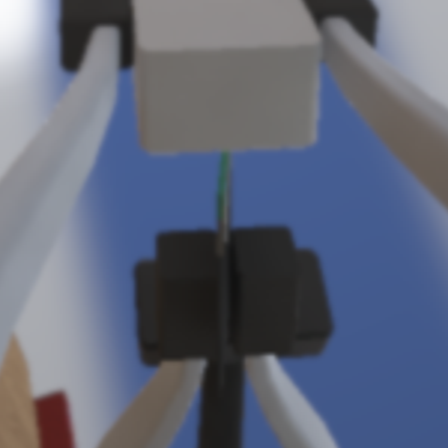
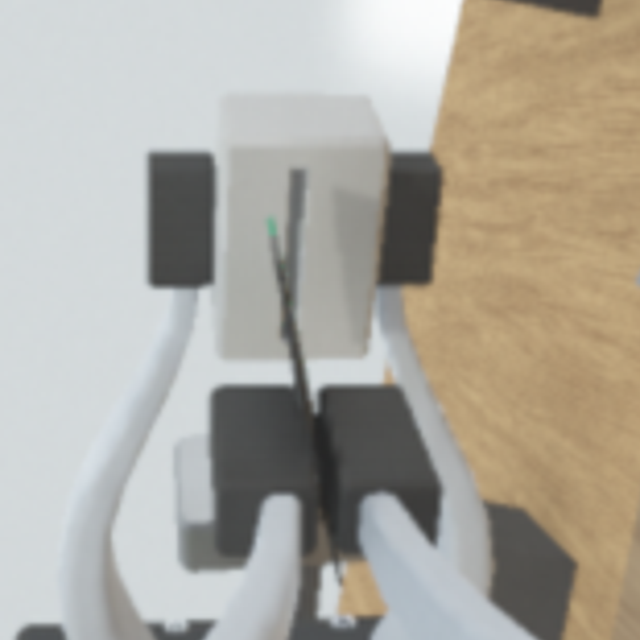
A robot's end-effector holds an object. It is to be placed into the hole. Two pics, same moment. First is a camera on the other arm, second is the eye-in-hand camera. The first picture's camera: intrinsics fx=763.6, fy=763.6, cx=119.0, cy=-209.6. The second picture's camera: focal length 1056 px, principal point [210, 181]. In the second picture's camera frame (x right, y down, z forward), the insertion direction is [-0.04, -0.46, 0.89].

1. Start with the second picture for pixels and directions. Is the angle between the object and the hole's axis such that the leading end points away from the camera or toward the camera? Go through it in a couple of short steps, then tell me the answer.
If it were straight, the object would be seen about 34° from end-on
It's seen about 38° from end-on
Its tail end leans 38 - 34 = 4° away from the camera, so its leading end points toward the camera
=> toward

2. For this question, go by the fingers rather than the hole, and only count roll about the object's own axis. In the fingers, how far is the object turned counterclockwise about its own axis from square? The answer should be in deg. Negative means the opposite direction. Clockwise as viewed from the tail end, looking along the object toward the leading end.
+13

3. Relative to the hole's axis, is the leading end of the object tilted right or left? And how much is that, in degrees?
1 degree right

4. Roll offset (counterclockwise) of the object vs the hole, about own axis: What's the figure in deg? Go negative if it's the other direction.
+13
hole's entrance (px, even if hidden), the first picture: [214, 70]
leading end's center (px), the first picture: [225, 135]
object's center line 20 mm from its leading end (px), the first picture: [226, 244]
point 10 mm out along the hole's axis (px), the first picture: [213, 126]
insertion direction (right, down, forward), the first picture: [-0.02, -0.97, -0.24]
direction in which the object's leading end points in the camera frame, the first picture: [-0.03, -0.98, -0.19]
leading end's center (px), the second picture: [288, 302]
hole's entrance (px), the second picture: [294, 259]
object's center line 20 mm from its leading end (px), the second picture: [305, 406]
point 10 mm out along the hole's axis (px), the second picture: [302, 297]
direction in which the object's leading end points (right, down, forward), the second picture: [-0.04, -0.51, 0.86]
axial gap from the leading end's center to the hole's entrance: 12.6 mm
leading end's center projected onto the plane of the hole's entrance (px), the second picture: [278, 253]
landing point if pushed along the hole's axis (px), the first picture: [227, 65]

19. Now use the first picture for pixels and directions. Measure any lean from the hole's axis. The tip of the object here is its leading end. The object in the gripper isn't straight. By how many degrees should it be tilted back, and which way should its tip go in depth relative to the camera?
3°, tip toward the camera

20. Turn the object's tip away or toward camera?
toward
